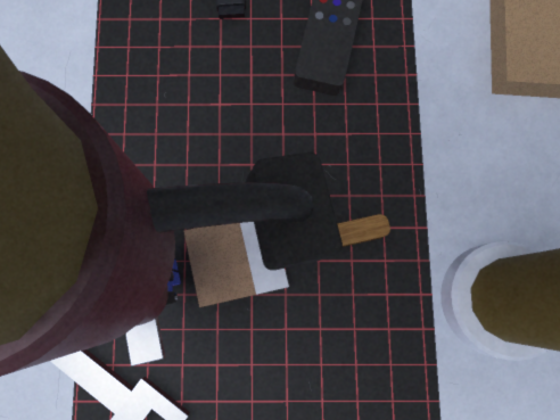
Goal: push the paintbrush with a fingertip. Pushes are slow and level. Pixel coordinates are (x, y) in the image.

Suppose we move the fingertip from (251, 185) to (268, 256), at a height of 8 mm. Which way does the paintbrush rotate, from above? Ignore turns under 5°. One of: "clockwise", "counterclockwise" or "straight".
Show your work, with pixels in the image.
In the image, it goes mostly down.
The center of mass is at (267, 251).
The push's line passes through the center of mass.
Pushing down, through the center of mass, slides it with almost no turn.
Answer: straight
